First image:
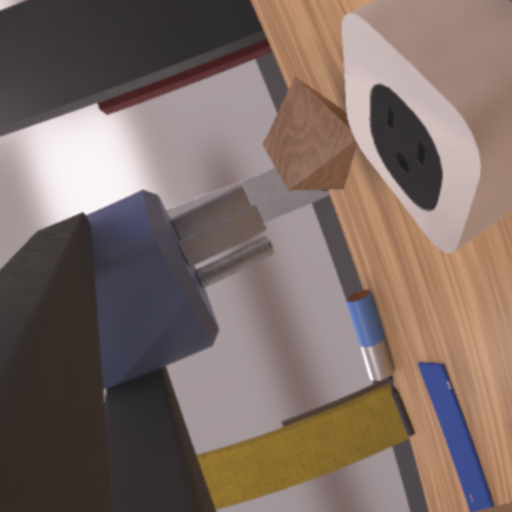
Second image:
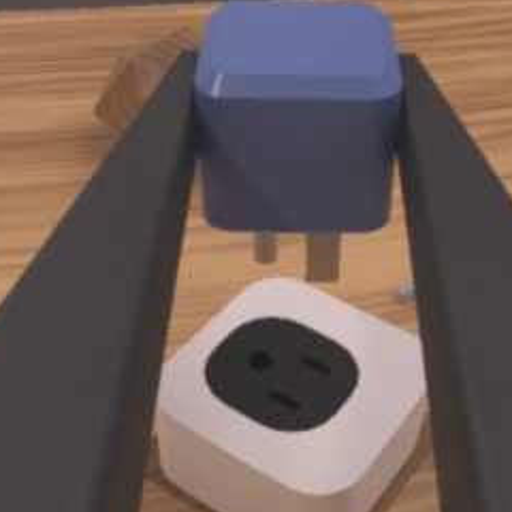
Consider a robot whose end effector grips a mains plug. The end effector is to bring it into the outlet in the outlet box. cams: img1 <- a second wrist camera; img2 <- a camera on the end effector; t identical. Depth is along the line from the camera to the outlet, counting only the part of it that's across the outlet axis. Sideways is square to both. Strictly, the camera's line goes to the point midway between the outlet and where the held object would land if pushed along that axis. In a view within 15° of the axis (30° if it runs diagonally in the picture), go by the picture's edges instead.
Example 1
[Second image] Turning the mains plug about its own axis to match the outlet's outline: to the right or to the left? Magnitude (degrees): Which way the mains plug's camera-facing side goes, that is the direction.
33 degrees left

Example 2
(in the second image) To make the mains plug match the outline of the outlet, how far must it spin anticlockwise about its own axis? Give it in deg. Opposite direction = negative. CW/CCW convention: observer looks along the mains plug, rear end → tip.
-33

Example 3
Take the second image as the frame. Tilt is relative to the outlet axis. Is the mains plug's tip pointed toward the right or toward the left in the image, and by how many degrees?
Toward the right, 2°

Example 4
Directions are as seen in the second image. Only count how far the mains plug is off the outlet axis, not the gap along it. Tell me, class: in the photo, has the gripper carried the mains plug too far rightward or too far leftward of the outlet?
It has carried it too far rightward.

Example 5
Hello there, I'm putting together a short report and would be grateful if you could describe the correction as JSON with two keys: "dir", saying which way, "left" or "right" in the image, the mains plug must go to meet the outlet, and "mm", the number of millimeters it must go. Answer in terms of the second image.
{"dir": "left", "mm": 1}

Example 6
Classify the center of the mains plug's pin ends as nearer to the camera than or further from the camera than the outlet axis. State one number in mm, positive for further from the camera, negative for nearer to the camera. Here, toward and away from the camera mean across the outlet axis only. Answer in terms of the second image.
-1

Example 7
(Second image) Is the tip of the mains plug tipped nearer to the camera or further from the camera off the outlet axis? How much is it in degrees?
2 degrees nearer
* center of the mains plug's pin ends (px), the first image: [261, 224]
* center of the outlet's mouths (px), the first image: [403, 149]
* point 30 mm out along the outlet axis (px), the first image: [295, 209]
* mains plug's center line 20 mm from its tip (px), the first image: [181, 263]
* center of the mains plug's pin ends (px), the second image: [295, 259]
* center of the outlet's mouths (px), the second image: [281, 371]
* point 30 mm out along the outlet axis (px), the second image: [288, 284]
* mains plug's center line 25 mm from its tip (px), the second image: [297, 160]
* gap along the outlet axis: 39 mm
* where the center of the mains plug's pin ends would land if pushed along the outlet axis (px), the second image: [286, 375]
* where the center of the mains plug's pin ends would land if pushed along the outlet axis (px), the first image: [404, 146]
